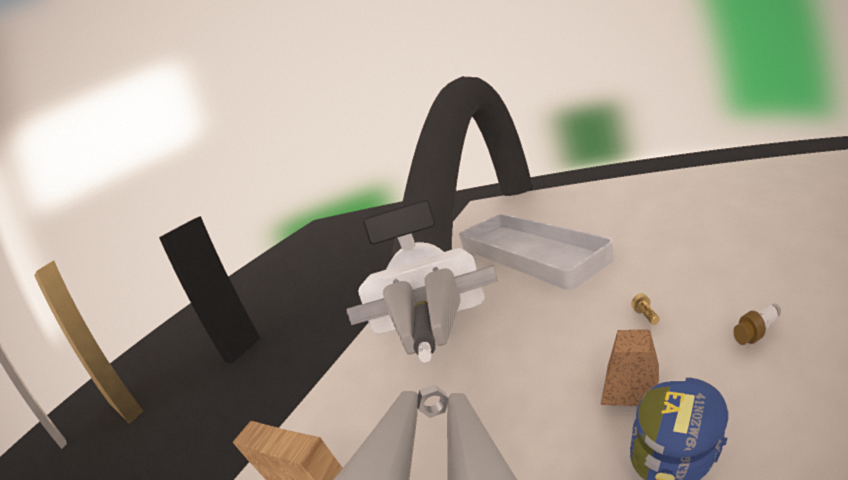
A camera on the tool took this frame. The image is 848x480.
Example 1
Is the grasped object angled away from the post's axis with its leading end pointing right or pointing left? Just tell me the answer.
Left

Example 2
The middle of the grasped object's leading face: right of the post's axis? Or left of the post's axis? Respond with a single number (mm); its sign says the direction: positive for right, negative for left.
1.1

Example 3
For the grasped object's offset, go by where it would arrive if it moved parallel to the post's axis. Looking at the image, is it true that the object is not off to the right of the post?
No

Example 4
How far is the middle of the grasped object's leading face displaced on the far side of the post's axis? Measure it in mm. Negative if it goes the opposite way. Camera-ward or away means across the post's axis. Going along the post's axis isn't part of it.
-0.4

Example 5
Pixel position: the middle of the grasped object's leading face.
(430, 397)

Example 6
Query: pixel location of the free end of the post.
(425, 356)

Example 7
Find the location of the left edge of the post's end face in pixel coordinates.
(418, 357)

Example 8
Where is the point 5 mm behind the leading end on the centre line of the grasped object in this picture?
(433, 404)

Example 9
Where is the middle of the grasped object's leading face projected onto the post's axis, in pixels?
(427, 399)

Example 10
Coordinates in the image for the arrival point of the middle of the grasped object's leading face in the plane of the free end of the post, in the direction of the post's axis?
(427, 355)

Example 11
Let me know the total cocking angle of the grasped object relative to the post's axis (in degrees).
11°
